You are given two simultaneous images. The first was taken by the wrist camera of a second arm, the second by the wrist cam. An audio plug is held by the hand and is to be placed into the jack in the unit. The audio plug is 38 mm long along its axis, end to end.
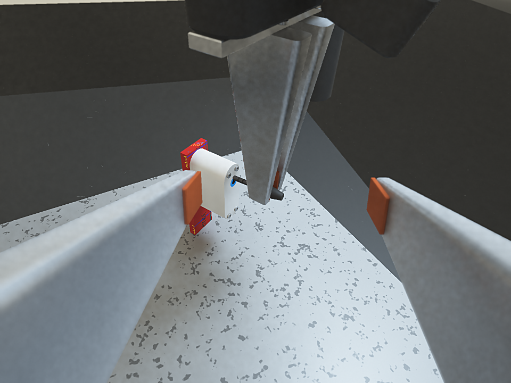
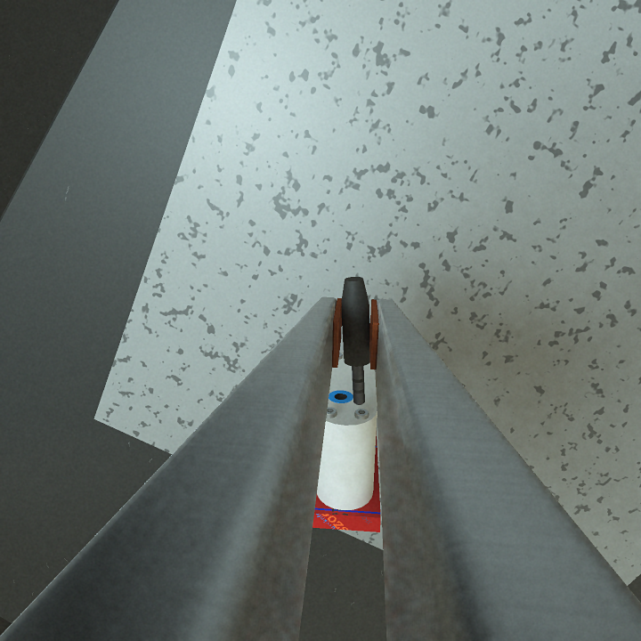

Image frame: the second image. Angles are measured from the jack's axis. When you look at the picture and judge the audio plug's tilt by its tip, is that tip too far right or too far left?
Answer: The tip is too far right.
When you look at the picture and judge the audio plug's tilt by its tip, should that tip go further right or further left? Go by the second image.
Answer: The tip should go further left.
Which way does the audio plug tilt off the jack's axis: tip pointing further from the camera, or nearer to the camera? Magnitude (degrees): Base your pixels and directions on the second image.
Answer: 0 deg
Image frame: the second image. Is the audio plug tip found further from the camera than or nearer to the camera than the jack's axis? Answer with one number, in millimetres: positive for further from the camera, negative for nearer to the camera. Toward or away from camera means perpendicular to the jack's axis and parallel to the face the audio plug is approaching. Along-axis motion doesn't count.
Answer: -10.0
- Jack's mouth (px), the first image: [233, 181]
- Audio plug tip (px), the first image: [233, 177]
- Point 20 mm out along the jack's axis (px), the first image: [256, 192]
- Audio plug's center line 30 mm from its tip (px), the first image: [271, 192]
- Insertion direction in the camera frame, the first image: [-0.84, -0.39, 0.38]
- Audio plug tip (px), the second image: [359, 402]
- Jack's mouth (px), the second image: [340, 396]
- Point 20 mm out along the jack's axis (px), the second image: [341, 340]
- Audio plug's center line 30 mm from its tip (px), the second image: [355, 308]
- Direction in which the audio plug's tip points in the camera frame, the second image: [0.07, 0.94, 0.34]
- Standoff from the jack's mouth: 3.9 mm
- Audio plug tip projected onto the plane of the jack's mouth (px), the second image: [358, 414]
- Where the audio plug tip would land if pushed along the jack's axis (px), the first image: [228, 175]
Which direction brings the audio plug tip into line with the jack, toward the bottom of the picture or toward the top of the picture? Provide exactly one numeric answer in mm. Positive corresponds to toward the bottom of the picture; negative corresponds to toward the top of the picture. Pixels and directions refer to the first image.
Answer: 2.6
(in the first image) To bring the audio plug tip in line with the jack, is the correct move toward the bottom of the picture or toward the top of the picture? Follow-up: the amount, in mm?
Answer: Down, 2.6 mm
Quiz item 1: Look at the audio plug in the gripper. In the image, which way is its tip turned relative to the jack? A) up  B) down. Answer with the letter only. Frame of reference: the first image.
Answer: B
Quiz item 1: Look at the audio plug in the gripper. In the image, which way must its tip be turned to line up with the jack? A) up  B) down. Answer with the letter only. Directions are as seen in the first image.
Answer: A
